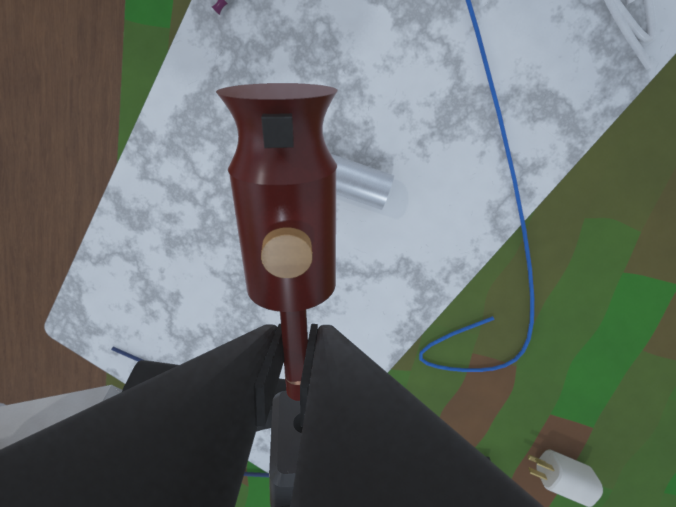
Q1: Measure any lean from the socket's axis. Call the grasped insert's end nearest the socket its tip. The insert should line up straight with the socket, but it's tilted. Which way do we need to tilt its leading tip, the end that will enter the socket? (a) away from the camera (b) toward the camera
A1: b

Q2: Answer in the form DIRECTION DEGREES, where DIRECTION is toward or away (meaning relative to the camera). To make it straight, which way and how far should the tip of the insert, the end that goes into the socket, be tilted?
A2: toward 4

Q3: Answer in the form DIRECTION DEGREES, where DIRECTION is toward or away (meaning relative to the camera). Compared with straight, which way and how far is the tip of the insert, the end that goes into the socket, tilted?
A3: away 4

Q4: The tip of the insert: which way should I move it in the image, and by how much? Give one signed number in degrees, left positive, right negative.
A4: 4°

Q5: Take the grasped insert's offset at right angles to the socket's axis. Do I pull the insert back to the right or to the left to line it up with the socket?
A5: right

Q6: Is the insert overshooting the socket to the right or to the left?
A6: left

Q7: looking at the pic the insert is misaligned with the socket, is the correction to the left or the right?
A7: to the right
